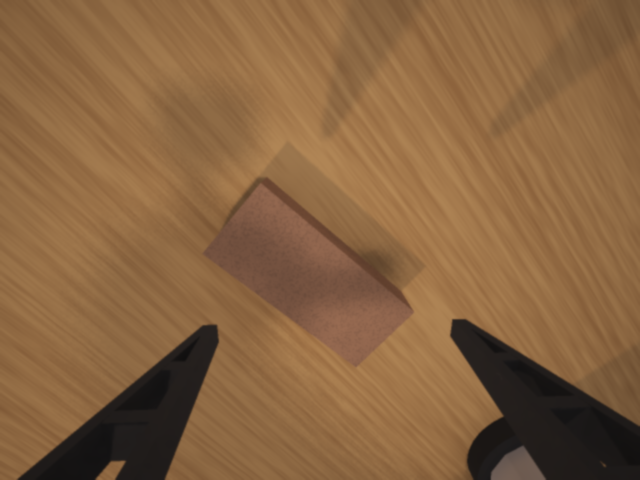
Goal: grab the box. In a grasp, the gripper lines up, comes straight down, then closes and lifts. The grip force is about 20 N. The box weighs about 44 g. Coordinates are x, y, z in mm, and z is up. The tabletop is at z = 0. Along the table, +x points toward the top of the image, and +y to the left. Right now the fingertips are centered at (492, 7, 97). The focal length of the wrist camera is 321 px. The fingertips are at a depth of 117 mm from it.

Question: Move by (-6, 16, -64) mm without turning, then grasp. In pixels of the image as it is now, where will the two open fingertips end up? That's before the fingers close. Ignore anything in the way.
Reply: (220, 276) and (372, 273)

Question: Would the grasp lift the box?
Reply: No.
